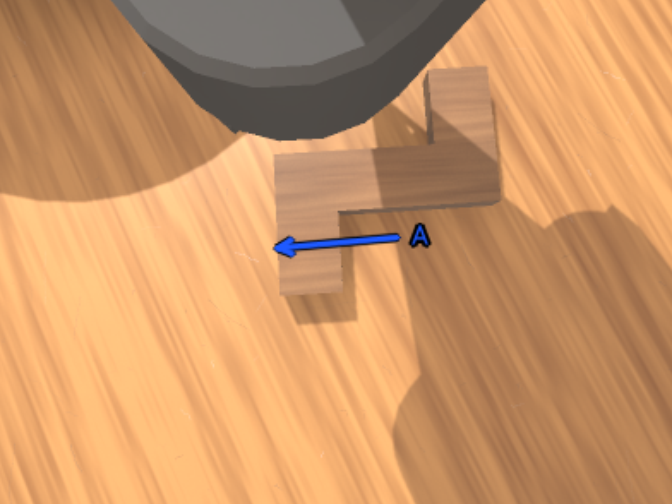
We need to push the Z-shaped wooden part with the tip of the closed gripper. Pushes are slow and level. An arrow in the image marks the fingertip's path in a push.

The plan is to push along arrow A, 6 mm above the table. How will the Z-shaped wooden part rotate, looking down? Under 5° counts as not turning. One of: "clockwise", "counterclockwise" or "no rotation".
clockwise
